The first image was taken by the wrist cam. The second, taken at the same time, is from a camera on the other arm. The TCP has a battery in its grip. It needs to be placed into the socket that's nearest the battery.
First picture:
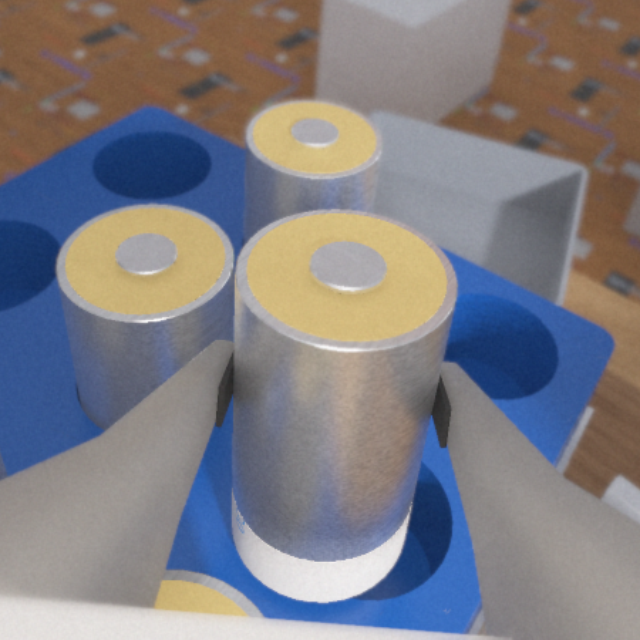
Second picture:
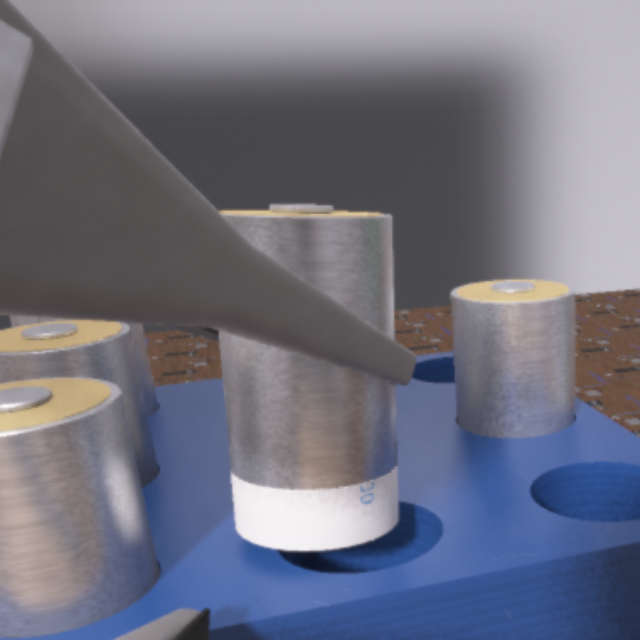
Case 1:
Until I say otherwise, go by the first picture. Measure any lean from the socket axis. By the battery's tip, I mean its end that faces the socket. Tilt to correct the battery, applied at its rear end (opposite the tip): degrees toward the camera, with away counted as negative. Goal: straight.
5°
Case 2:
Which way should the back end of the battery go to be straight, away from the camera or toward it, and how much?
Toward the camera, 5 degrees.
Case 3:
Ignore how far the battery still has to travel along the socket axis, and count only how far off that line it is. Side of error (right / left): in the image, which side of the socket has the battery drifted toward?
Left
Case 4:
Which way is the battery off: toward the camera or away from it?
Toward the camera, 4 mm.
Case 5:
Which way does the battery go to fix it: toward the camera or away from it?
Away from the camera, 4 mm.
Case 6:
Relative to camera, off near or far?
Near
